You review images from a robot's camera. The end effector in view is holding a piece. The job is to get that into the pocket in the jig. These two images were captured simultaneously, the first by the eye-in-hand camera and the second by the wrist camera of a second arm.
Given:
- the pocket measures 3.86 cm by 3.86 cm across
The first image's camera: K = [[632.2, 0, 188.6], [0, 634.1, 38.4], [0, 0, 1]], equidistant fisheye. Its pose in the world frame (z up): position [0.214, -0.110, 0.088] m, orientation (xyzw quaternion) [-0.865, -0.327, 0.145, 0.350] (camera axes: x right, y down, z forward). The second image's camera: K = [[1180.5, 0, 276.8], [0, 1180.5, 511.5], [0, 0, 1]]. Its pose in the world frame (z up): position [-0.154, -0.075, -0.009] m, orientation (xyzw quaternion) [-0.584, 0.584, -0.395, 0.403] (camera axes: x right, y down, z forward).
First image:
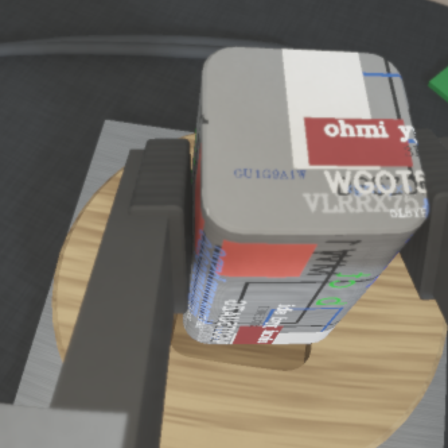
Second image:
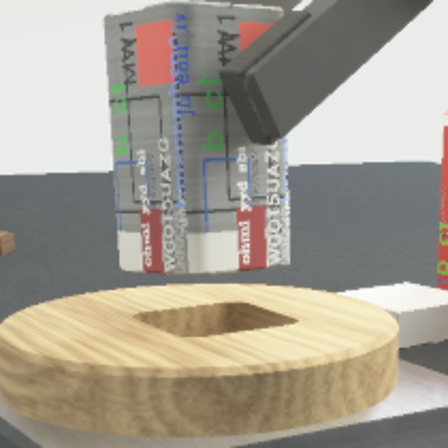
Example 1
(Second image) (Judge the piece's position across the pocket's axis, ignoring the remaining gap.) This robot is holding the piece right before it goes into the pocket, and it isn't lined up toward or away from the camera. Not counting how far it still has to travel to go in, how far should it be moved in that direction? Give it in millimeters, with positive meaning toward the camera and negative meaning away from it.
+1 mm

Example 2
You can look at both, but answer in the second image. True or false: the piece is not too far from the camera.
False

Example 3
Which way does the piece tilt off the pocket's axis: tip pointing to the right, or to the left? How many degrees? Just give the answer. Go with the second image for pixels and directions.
right, 1 degree
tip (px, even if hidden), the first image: (257, 274)
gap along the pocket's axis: 14 mm

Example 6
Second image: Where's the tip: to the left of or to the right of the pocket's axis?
left
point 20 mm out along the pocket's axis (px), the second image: (212, 247)
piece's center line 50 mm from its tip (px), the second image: (196, 79)
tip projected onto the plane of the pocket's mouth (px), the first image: (253, 294)
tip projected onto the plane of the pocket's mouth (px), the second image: (206, 318)
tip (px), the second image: (205, 267)
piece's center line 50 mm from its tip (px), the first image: (295, 180)
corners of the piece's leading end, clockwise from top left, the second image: (115, 270), (216, 260), (296, 265), (191, 276)
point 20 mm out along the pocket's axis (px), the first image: (250, 270)
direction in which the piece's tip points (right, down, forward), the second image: [0.03, 0.96, 0.28]
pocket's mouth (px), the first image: (246, 299)

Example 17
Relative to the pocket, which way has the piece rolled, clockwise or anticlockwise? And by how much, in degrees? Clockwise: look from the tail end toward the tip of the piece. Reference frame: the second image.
anticlockwise, 10 degrees

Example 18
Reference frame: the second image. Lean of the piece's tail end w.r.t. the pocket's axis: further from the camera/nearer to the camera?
further

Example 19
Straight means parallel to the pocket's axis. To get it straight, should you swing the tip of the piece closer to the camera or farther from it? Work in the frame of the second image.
farther
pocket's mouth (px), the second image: (214, 318)

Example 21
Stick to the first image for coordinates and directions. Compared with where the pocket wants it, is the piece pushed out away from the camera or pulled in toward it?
Pushed out
